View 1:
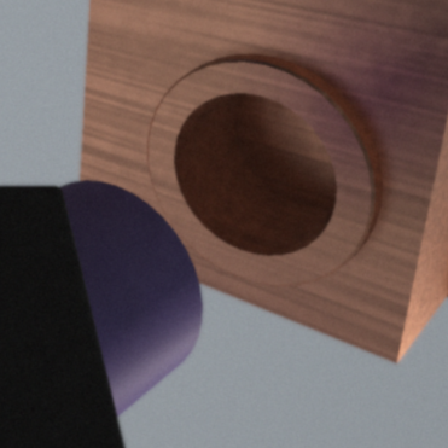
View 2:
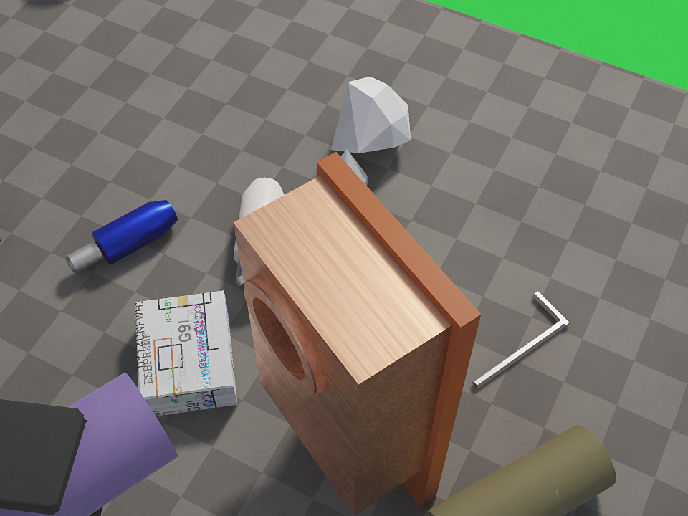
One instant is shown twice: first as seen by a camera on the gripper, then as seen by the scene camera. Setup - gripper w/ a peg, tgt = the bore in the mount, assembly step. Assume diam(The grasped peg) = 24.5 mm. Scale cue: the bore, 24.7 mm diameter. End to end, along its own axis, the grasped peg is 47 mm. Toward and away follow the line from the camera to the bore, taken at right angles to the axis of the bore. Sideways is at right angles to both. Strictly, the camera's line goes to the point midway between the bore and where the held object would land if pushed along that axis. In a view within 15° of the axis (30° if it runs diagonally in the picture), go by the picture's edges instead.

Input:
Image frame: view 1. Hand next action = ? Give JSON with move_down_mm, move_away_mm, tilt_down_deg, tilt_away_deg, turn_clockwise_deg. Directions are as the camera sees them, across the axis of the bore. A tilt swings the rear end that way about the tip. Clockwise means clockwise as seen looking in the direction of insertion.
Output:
{"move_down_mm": 0.0, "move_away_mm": 0.0, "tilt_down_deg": 2, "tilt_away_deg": 0, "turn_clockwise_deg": 0}
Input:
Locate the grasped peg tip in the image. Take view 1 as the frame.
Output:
(109, 279)
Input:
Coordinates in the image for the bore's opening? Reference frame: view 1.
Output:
(250, 175)
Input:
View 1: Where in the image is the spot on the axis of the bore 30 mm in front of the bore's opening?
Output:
(139, 256)
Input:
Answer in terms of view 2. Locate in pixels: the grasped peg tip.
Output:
(151, 414)
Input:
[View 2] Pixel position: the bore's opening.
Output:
(278, 339)
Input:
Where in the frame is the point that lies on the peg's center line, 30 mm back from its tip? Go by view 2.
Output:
(40, 485)
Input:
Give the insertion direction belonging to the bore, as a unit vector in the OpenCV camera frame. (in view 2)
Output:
[0.82, -0.47, 0.31]
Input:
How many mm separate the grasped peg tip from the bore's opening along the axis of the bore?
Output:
37 mm
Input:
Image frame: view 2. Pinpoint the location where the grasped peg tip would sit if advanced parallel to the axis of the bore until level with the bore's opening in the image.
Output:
(278, 339)
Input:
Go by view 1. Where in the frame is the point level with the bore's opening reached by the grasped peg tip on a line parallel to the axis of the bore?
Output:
(250, 175)
